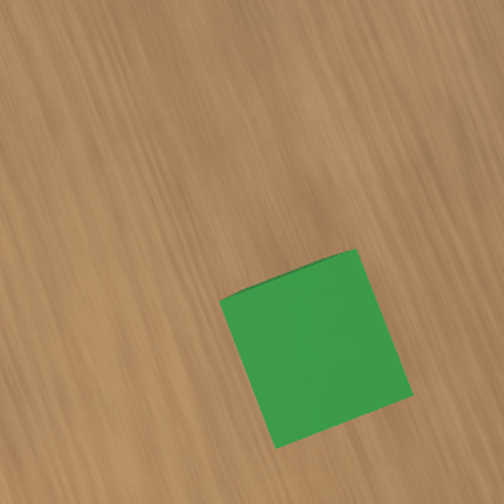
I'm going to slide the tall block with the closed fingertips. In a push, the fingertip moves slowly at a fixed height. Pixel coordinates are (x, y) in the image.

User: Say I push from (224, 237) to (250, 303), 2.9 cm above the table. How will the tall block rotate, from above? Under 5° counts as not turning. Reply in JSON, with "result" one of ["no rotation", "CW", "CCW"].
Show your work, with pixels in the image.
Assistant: In the image, it goes mostly down.
The center of mass is at (304, 328). Projected to the push's height, it's at (301, 323).
The push's line passes left of the center of mass.
Pushing down, left of the center of mass, turns it counterclockwise.
Answer: {"result": "CCW"}
